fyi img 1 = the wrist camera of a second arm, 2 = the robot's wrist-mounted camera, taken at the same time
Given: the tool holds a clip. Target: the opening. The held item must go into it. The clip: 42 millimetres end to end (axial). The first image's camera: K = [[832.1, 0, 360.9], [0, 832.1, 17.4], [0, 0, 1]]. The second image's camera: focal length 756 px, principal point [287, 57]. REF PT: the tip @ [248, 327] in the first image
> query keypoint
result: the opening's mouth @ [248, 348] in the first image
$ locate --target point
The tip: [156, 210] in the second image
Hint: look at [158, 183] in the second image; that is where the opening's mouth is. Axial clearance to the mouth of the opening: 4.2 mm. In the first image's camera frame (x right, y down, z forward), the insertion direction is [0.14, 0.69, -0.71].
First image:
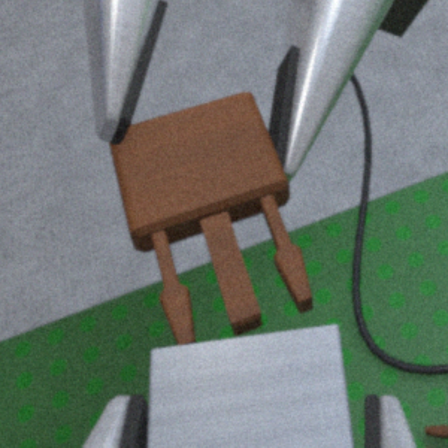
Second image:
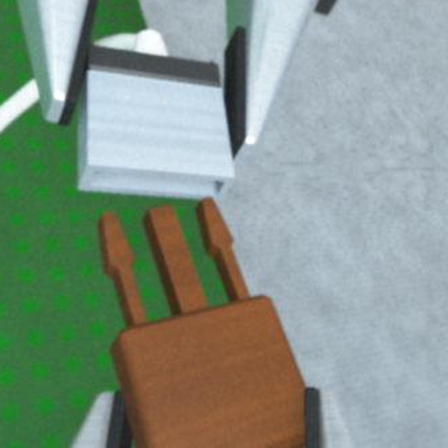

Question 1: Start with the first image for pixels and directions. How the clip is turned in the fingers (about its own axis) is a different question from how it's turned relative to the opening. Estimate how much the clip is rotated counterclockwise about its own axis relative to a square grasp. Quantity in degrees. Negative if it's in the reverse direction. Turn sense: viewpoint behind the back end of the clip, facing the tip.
-27

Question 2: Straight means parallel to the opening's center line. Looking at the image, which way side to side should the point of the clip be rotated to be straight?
Left

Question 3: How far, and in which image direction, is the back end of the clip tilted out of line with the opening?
14° to the left

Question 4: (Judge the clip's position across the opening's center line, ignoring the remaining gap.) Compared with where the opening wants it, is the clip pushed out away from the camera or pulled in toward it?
Pushed out

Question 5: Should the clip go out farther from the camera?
No

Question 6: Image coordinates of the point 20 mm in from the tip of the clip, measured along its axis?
[213, 217]

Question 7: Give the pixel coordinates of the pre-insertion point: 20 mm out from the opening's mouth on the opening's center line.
[242, 226]

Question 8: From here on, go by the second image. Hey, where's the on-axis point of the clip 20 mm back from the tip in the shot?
[193, 321]

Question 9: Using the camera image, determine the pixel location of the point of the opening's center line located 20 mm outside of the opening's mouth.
[166, 293]

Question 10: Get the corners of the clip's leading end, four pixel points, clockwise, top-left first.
[101, 212], [213, 196], [205, 208], [96, 225]

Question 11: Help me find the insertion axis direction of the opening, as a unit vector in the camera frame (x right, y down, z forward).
[-0.17, -0.74, 0.65]

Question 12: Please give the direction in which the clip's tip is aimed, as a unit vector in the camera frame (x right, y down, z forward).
[-0.38, -0.75, 0.54]

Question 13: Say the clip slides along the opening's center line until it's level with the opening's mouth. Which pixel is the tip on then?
[155, 189]

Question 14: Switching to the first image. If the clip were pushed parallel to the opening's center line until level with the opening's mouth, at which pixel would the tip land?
[249, 354]
